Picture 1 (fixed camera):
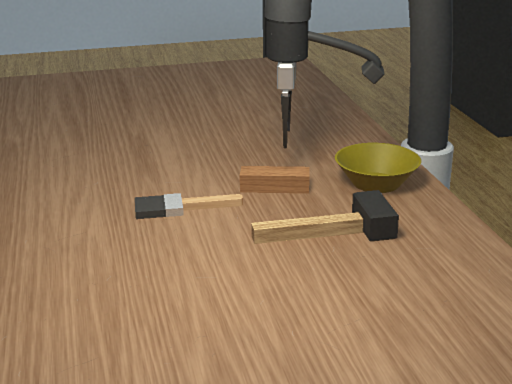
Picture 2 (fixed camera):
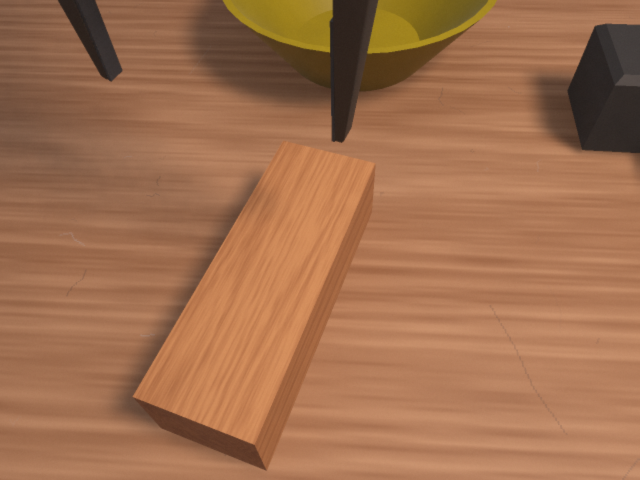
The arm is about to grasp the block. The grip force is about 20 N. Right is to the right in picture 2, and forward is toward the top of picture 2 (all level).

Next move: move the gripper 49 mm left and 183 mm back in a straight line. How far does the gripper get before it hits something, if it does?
All the way
